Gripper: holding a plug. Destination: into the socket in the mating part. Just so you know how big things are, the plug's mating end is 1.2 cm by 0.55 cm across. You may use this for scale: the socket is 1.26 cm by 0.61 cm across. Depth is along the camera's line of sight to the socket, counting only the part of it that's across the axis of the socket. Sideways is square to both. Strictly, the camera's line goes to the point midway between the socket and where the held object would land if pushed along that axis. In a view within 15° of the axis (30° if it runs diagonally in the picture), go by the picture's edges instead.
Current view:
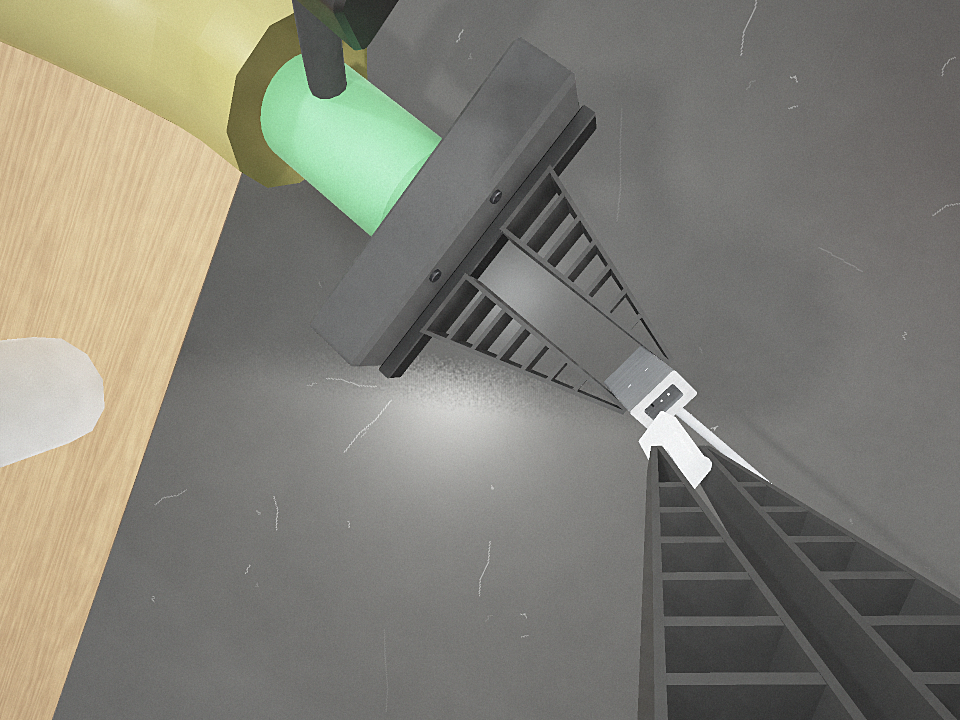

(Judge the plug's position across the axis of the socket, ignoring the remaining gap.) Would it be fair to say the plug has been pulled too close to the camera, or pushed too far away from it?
pulled
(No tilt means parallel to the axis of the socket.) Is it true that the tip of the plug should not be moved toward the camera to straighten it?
No
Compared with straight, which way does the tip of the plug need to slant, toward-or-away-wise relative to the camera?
Toward the camera
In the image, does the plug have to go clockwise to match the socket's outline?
Yes.
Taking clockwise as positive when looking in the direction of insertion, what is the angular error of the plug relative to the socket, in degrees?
-16°
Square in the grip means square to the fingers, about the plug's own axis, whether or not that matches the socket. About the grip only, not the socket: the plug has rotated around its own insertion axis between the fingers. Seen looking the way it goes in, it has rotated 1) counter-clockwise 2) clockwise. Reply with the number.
2
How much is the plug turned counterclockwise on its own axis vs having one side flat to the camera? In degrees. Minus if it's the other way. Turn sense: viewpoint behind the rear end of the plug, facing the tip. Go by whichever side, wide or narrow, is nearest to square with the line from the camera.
29
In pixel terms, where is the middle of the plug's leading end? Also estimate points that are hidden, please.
(656, 429)
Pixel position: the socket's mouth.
(663, 402)
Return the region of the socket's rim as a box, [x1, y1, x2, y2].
[643, 383, 684, 421]
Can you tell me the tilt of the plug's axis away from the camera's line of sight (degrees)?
37°
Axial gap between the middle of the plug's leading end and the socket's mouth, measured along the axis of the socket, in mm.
11.5 mm
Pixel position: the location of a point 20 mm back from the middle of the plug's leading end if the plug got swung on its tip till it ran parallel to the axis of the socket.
(691, 466)
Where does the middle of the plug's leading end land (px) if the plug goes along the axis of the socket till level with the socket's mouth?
(640, 412)
